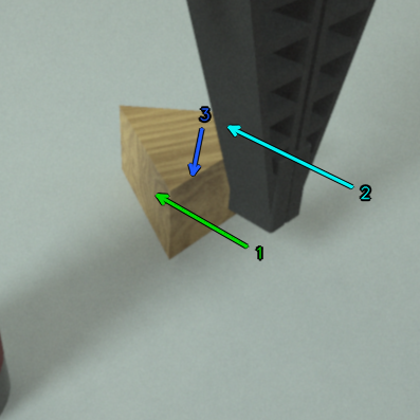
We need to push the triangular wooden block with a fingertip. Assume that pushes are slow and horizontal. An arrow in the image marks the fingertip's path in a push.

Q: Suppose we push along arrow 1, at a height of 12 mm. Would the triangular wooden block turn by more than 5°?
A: Yes.
